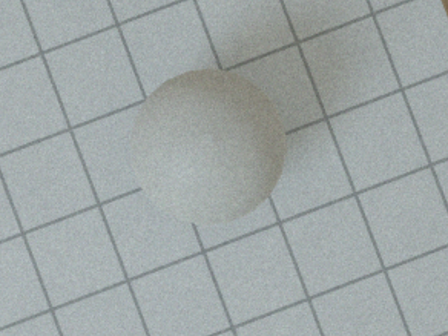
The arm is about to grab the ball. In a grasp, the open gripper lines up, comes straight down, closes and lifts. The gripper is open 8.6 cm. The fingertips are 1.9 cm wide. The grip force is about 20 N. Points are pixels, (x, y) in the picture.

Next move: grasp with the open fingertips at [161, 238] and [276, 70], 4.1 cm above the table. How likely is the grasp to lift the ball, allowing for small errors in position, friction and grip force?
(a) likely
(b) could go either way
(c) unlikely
a
